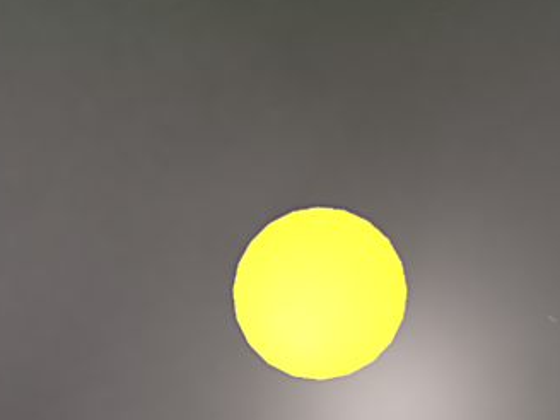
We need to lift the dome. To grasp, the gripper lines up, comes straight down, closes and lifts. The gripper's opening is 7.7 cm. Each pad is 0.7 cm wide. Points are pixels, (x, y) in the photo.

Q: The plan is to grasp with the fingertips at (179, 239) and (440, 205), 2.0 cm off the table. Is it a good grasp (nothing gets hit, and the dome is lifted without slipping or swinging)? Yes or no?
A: No
